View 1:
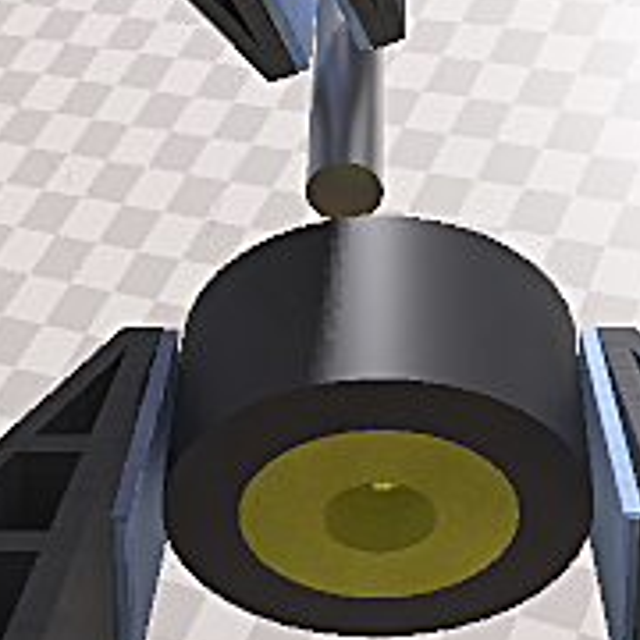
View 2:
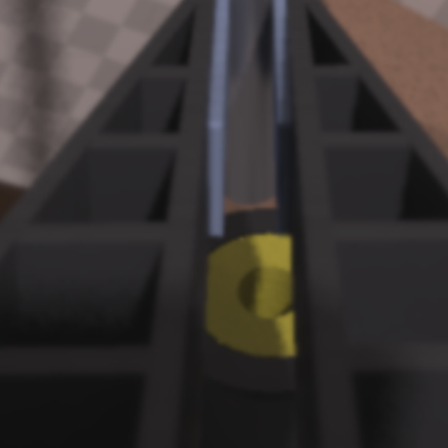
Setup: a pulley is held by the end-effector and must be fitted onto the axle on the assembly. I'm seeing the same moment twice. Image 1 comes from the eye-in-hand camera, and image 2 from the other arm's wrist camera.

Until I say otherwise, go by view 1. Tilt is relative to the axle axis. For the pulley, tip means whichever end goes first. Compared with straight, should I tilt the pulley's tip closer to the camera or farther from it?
Farther from the camera.
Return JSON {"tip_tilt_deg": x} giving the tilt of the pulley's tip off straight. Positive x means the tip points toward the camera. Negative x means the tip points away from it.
{"tip_tilt_deg": 4}
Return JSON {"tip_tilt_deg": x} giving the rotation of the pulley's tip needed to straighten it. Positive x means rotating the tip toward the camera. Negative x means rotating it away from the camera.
{"tip_tilt_deg": -4}
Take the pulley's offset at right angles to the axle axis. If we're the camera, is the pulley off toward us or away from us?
away from us
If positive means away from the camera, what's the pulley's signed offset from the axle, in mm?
+1 mm
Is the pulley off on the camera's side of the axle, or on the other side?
the other side
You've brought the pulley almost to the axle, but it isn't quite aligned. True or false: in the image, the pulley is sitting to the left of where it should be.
False
